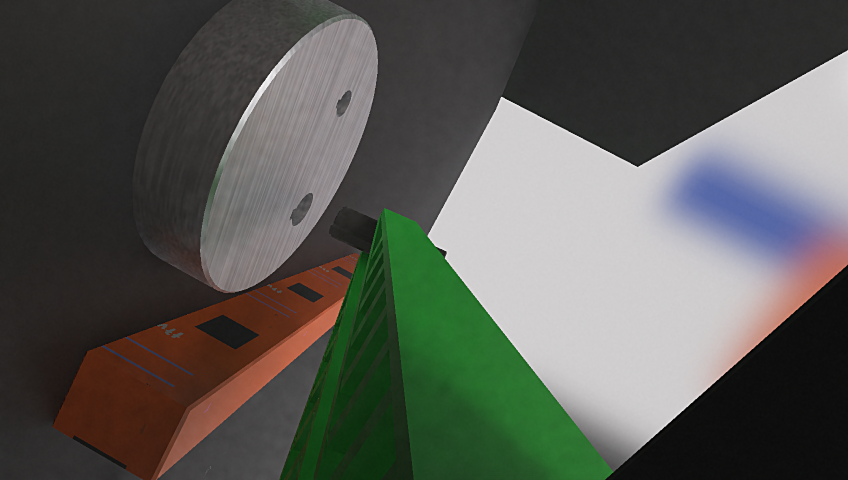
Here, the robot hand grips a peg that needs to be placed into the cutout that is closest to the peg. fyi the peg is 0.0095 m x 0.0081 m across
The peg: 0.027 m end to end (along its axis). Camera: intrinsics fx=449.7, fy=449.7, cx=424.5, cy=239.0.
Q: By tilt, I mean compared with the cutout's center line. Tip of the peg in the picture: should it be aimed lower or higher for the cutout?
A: higher
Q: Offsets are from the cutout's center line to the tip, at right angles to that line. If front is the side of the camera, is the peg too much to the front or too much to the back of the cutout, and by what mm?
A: Too much to the back, 1.2 mm.
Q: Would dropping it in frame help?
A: Yes
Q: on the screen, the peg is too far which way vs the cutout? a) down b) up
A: b
